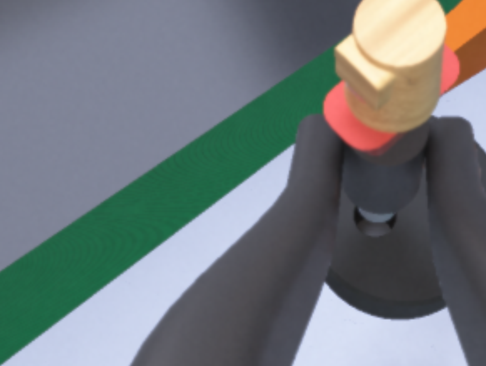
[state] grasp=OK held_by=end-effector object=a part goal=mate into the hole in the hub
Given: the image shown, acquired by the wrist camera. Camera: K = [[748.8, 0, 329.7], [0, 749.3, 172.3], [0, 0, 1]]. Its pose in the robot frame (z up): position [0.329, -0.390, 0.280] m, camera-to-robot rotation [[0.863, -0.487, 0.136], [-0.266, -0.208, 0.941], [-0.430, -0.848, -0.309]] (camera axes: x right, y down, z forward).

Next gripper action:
It's lined up and straight, so slide it straight in.
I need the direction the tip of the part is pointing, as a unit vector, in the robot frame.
[0.01, 0.83, -0.56]
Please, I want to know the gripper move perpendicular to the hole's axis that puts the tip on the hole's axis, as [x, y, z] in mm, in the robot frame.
[-0.2, 0.1, 0.1]
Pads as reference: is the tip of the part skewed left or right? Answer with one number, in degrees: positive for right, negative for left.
-2
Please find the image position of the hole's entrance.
x=375, y=215
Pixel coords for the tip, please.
x=377, y=203
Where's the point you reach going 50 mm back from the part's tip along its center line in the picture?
x=390, y=102
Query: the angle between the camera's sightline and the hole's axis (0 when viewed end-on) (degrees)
15 degrees
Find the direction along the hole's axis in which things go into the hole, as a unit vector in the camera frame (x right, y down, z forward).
[0.03, 0.31, 0.95]
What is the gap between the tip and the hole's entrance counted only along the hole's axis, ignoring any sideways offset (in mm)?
8.7 mm
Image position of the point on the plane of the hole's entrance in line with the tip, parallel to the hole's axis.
x=376, y=215
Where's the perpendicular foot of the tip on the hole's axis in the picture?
x=376, y=203
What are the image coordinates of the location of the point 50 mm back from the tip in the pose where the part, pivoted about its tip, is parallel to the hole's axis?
x=390, y=98
